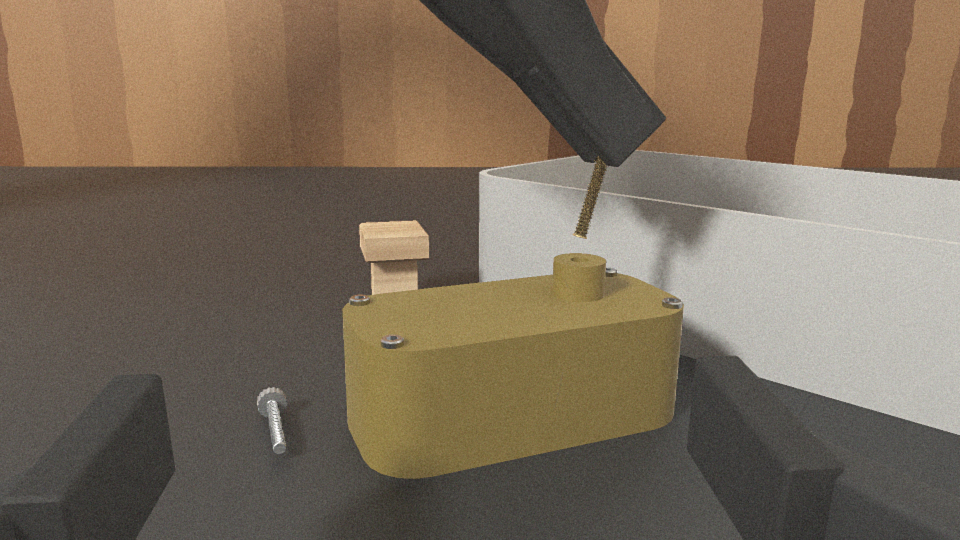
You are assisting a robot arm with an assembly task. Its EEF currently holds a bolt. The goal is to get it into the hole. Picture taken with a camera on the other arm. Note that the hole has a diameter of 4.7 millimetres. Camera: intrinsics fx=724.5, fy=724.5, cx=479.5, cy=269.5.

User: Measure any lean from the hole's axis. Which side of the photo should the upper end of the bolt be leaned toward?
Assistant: The left.
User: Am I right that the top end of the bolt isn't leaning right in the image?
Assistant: No
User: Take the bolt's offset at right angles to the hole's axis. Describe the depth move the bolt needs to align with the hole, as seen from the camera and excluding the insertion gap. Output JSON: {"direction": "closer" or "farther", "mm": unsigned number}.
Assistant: {"direction": "closer", "mm": 2}
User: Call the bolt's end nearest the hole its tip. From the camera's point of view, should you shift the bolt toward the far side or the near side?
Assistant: The near side
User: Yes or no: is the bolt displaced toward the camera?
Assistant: No
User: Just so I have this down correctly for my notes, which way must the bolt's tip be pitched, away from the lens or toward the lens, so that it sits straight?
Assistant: Away
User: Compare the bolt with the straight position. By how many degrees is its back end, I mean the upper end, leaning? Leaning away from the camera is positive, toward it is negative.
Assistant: +10°
